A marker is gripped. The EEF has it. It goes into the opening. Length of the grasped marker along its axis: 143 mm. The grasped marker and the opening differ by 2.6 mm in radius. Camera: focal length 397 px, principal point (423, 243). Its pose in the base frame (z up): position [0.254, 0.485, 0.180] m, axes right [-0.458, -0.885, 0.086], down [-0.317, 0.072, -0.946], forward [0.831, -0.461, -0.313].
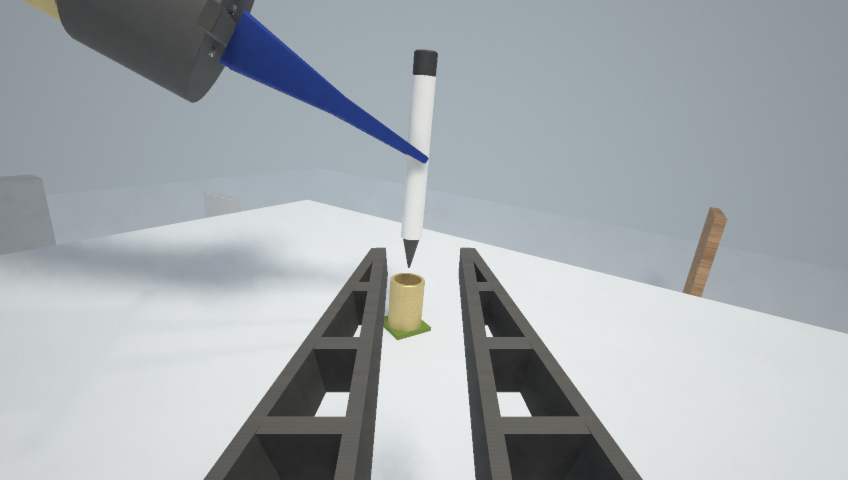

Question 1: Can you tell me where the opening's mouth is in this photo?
(407, 279)

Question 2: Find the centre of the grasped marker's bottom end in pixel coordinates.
(408, 267)

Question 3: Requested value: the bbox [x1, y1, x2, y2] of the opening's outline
[394, 273, 421, 285]

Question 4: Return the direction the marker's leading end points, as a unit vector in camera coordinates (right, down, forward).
[-0.09, 0.95, 0.31]

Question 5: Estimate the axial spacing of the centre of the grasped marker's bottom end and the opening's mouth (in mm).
8.2 mm

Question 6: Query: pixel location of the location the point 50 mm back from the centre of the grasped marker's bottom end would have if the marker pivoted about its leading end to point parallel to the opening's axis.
(414, 200)

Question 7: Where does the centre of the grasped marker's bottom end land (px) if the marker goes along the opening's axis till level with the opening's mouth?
(408, 278)

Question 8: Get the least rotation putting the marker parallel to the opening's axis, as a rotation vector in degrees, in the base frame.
[0, 0, 0]

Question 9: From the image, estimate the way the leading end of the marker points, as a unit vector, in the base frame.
[0.00, 0.00, -1.00]

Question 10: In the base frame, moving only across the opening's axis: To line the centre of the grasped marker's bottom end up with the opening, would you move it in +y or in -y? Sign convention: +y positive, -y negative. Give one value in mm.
1.1
